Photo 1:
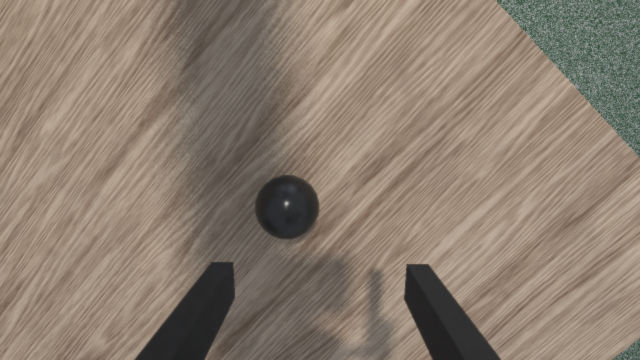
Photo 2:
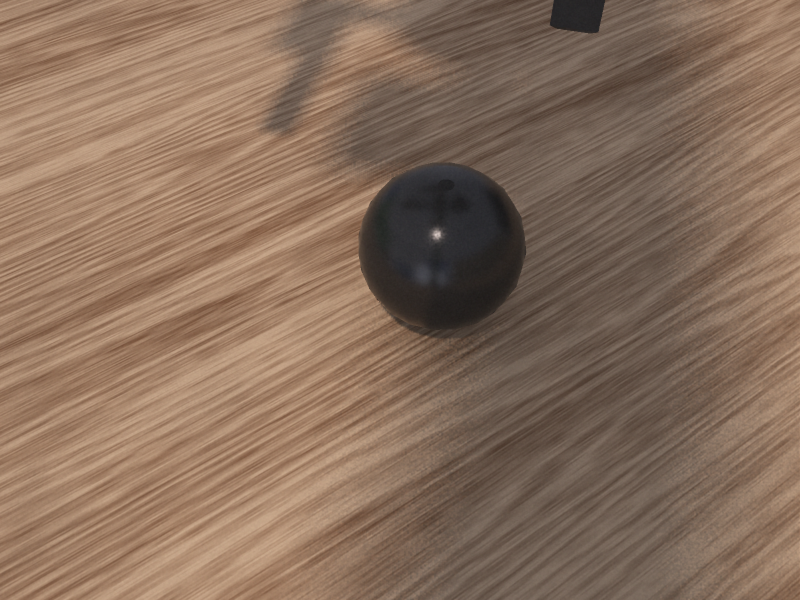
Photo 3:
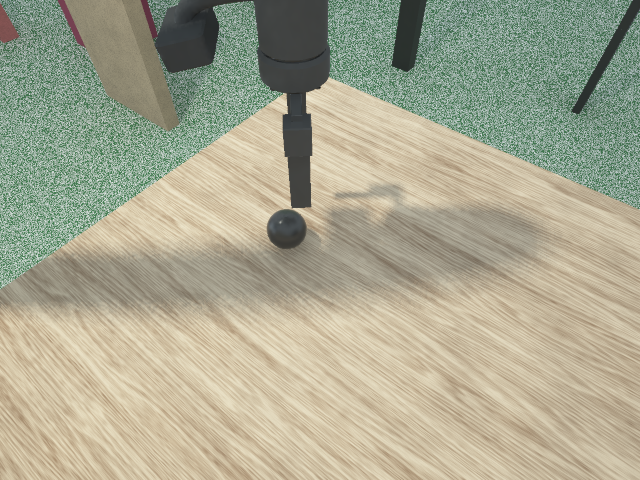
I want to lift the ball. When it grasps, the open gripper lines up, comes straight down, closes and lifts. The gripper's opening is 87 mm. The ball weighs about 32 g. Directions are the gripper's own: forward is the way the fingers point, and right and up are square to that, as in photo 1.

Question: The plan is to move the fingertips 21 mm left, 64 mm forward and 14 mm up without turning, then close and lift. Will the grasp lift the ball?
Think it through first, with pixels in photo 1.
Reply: Open fingertips: [230, 213] and [350, 214]
Their height above the table: 27 mm
Way in: clear.
The fingers overlap it by 20 mm from their tips.
Width at the pads: 45 mm
Once gripped, the pads press on it about 10° from head-on.
Weight: about 32 g
Center of mass: [287, 206], 4 mm horizontally from the middle of where it's gripped
The pads can hold that.
Answer: Yes
